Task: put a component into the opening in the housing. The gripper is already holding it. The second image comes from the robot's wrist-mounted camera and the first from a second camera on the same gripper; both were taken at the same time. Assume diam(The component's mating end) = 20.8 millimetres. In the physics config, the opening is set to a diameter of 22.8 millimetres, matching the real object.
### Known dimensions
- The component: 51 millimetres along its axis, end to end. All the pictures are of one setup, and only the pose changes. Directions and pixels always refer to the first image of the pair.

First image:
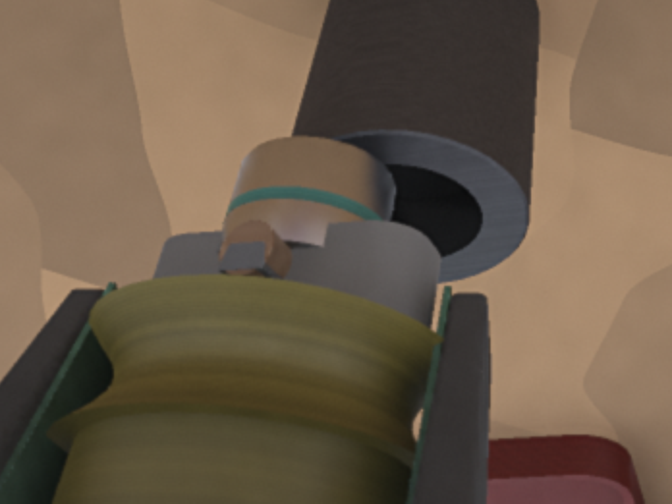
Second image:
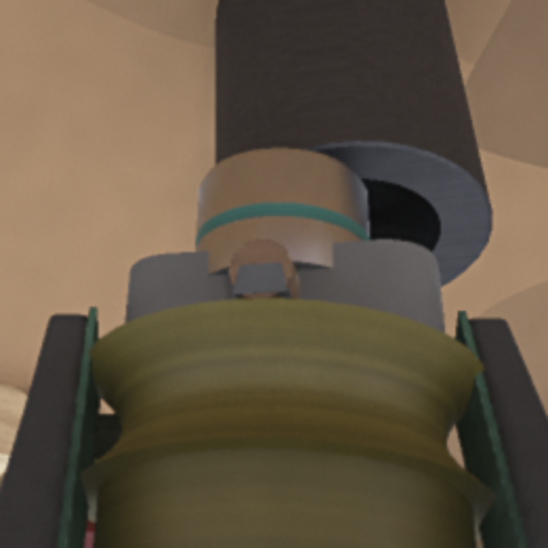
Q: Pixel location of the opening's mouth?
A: (402, 214)

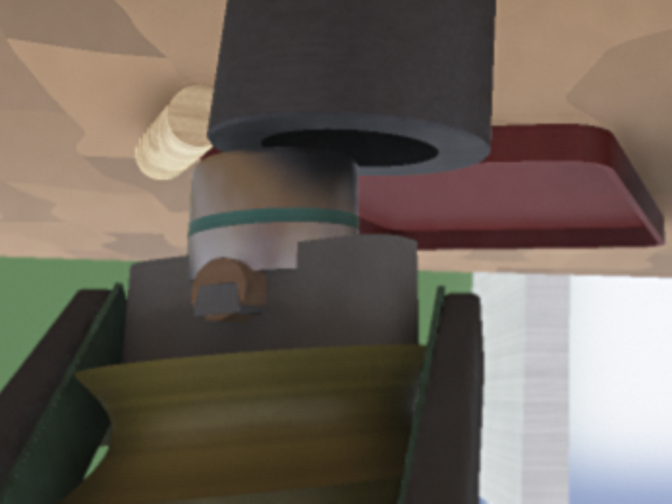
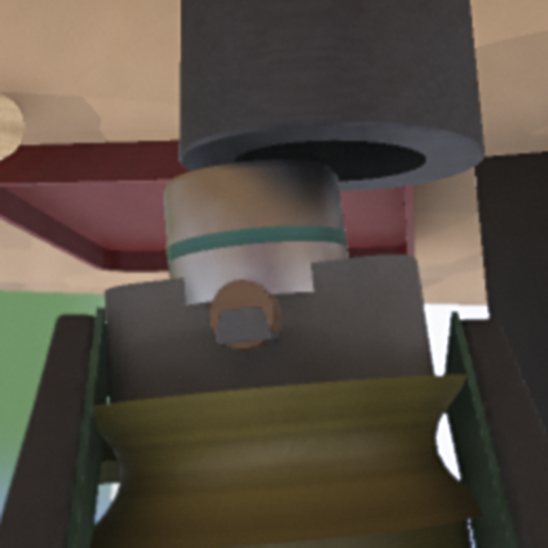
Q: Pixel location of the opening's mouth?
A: (351, 149)

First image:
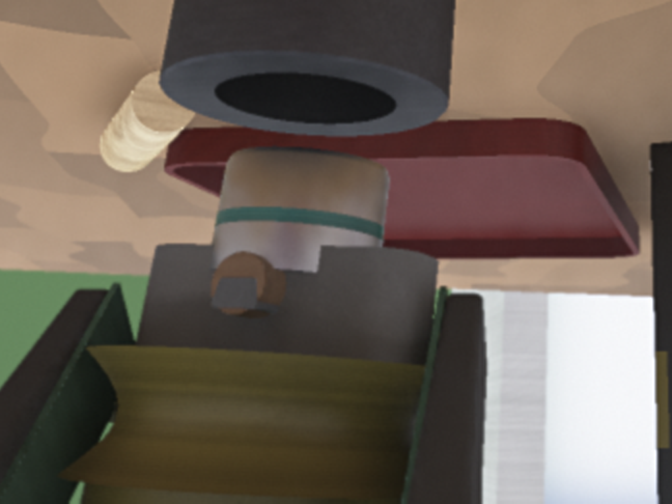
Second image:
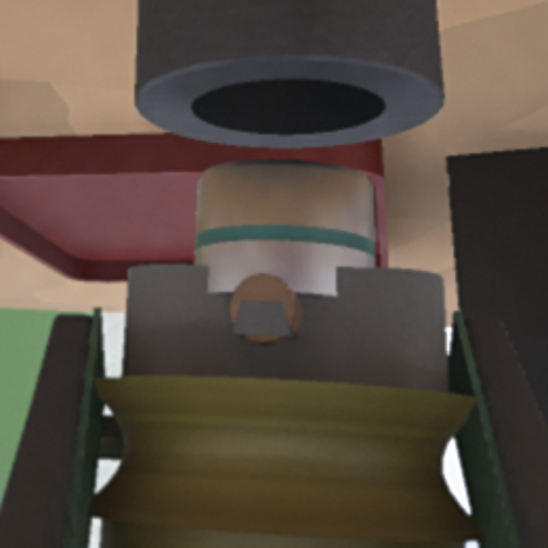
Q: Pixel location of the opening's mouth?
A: (306, 100)
